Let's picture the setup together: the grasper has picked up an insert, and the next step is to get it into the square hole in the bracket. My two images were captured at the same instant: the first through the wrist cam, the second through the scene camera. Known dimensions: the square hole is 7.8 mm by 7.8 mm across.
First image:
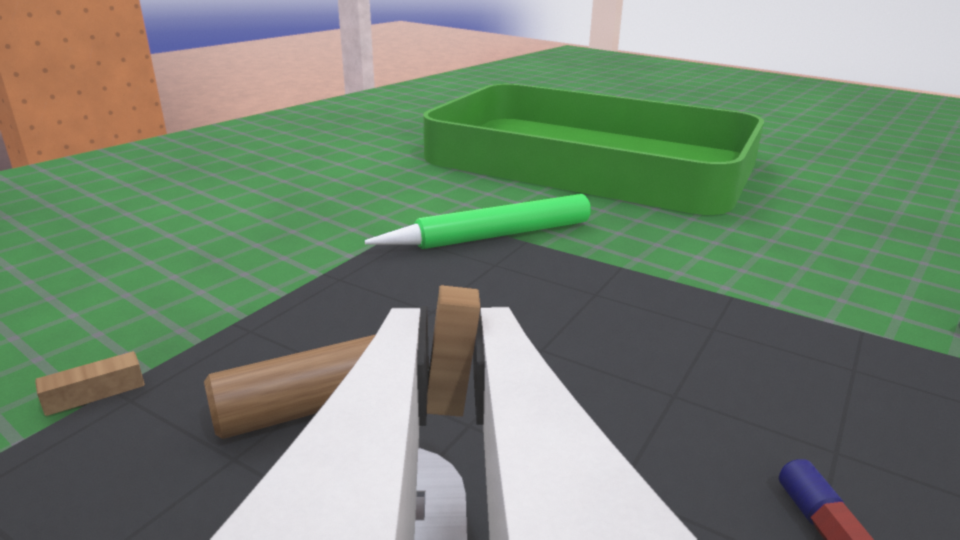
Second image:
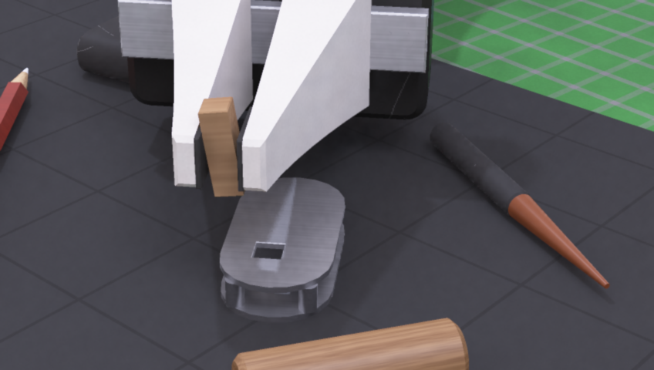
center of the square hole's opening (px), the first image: [405, 505]
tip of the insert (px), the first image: [443, 405]
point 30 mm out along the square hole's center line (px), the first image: [399, 389]
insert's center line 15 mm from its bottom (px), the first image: [453, 340]
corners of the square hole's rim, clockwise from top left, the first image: [388, 491], [424, 491], [423, 519], [385, 520]
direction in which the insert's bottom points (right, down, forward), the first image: [-0.14, 0.91, 0.39]
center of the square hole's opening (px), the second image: [268, 250]
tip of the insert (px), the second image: [232, 189]
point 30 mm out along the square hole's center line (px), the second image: [266, 150]
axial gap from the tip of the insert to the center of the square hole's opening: 21.5 mm
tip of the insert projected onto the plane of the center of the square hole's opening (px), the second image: [234, 260]
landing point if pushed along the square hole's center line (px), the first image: [445, 483]
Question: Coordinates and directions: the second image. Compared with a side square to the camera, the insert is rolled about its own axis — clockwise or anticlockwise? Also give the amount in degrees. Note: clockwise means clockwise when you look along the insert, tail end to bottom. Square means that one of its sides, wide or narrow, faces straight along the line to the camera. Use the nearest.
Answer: 16 degrees clockwise
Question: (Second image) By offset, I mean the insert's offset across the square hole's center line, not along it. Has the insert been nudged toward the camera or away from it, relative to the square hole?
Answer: Toward it
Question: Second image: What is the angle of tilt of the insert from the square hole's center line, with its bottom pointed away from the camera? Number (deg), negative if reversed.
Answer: 2
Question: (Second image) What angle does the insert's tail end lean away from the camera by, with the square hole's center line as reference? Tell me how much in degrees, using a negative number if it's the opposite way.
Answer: -2
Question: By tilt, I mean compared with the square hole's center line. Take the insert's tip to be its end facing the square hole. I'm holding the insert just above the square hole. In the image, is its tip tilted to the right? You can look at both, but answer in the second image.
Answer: Yes
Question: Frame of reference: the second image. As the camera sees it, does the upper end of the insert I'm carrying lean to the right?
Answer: No
